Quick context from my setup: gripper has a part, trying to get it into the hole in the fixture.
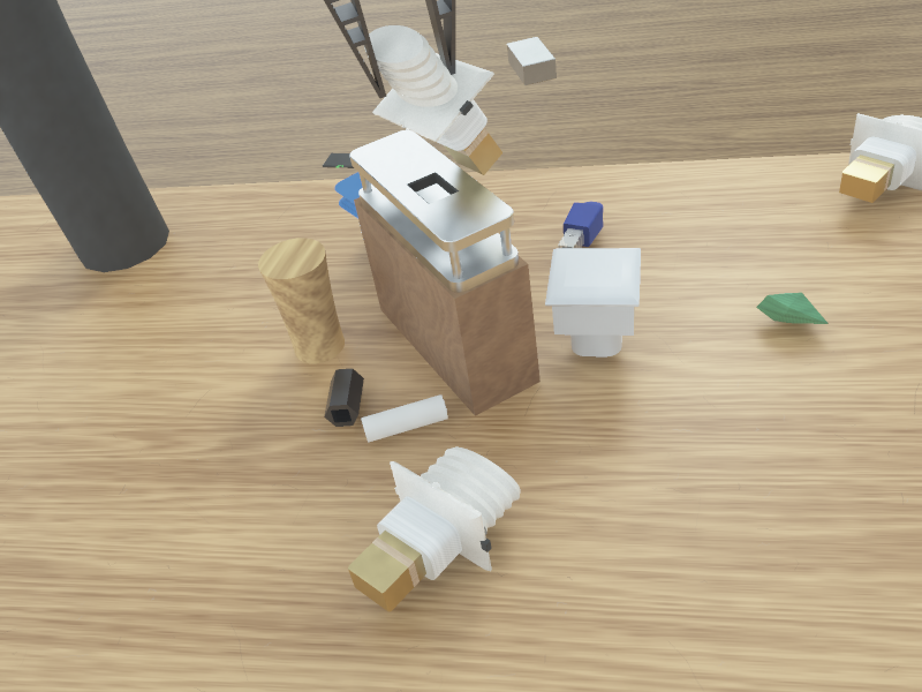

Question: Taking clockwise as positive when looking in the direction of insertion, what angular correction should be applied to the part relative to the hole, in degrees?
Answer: 8°

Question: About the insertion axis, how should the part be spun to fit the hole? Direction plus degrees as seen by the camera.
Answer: CW 8°

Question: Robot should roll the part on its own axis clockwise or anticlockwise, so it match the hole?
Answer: clockwise

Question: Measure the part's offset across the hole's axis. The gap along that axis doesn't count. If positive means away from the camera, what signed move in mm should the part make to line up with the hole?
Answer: -13.5 mm

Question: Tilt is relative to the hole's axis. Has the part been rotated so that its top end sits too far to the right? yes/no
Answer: no

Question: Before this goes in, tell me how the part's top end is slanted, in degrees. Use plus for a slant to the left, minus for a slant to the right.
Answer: +24°

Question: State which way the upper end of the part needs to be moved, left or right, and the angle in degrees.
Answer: Right, 24 degrees

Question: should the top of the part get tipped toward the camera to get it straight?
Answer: no

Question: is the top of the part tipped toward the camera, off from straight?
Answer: yes

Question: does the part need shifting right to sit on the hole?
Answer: no

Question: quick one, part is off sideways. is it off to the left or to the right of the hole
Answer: to the right

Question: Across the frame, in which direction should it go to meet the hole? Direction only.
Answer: left

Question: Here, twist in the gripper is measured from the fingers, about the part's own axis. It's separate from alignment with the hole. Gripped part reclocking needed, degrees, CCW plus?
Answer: -24°

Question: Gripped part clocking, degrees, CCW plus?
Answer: +24°

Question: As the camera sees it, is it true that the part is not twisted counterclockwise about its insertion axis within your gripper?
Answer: No
